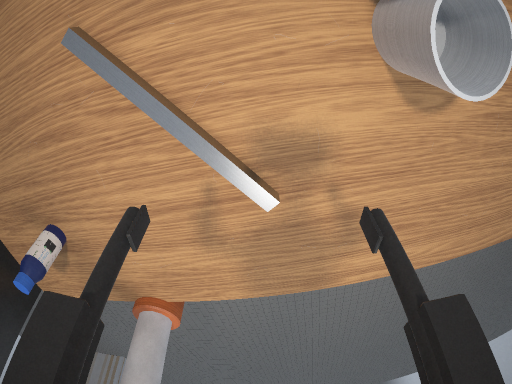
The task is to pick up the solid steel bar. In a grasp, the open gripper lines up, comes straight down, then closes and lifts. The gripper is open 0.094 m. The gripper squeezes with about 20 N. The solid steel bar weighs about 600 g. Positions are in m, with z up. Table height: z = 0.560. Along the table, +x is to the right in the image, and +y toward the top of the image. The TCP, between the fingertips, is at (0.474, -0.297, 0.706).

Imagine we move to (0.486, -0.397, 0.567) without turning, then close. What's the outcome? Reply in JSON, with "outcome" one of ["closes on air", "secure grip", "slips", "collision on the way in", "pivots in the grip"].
{"outcome": "slips"}

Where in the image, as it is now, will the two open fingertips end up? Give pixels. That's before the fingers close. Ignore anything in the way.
(223, 206) and (310, 206)

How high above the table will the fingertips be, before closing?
0.007 m
